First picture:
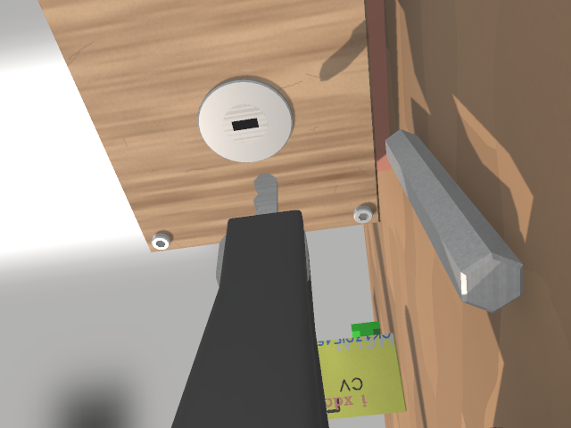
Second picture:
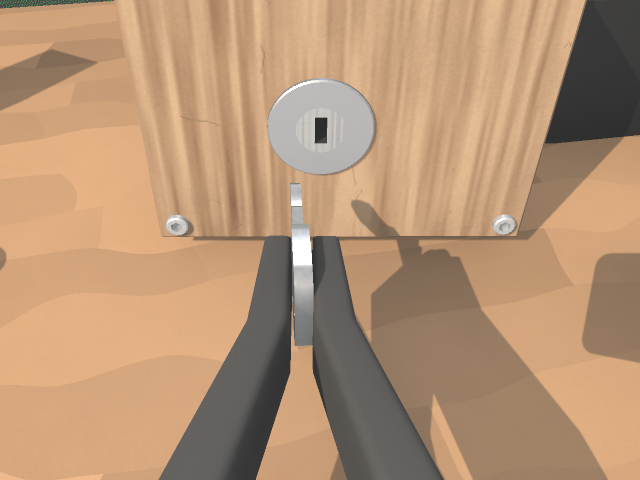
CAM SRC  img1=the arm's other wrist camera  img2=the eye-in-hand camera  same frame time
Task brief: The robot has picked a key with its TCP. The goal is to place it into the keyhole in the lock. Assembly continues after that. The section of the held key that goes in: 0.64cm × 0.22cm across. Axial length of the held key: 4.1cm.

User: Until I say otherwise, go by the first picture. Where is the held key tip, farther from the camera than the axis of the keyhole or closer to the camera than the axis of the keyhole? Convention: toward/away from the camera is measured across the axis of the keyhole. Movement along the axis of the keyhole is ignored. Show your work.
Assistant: The first picture: tip at x=264, y=176, keyhole at x=245, y=124
The second picture: tip at x=295, y=186, keyhole at x=321, y=130
Let g be the gap along the axis, d the offset away from the first picture's camera, and s the offset to the right in the first picture
s ≈ 5.9 mm
In the first picture it looks 13.0 mm out along the axis: 0.52 g + 0.86 d - 0.03 s = 13.0
In the second picture it looks 12.3 mm out along the axis: 0.5 g - 0.24 d + 0.83 s = 12.3
Solving: g = 17.2 mm, d = 4.9 mm
=> farther
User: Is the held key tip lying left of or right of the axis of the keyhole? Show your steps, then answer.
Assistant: Tip at x=264, y=176, keyhole at x=245, y=124
Gap along the axis ≈ 17.3 mm
Pushed straight in, it lands at x=265, y=140
Its miss has a component of 20.8 px right
Scale that way ≈ 3.55 px/mm
Offset = 20.8 / 3.55 = 5.9 mm
=> right
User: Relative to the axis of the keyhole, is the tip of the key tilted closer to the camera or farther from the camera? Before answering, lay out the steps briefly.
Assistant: If it were straight, the key would be seen about 36° from end-on
It's seen about 34° from end-on
Its back end leans 36 - 34 = 2° closer to the camera, so its tip points farther from the camera
=> farther
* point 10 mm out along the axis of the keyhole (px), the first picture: x=243, y=144
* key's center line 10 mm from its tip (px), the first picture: x=264, y=199
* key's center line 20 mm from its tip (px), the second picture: x=298, y=243
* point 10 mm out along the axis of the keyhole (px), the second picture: x=321, y=152
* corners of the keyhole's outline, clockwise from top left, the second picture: x=315, y=117, x=327, y=117, x=326, y=143, x=314, y=143
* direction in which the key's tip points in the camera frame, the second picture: [-0.06, -0.65, 0.76]
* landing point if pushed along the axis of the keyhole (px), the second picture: x=295, y=146
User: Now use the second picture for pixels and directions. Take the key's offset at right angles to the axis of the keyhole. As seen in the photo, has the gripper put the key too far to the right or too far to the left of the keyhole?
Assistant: It has put it too far to the left.
